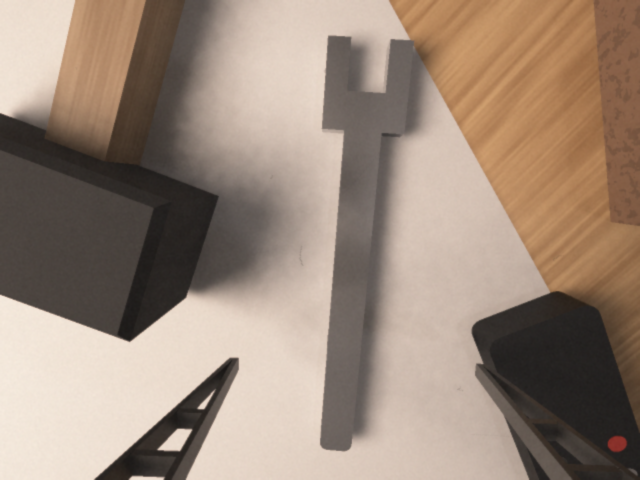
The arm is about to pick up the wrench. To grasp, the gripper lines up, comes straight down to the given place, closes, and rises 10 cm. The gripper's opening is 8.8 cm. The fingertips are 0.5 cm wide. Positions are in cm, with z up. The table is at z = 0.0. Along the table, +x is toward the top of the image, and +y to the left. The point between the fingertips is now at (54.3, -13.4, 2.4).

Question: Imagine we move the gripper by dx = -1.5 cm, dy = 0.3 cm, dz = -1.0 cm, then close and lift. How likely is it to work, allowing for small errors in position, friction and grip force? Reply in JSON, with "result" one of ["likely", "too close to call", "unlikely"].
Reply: {"result": "unlikely"}

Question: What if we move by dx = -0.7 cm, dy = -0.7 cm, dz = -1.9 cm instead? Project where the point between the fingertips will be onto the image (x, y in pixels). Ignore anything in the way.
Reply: (368, 358)

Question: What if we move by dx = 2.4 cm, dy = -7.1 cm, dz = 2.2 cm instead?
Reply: (611, 335)

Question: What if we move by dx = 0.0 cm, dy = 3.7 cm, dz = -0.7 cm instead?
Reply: (261, 354)

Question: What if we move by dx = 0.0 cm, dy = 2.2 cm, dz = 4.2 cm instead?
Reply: (279, 456)
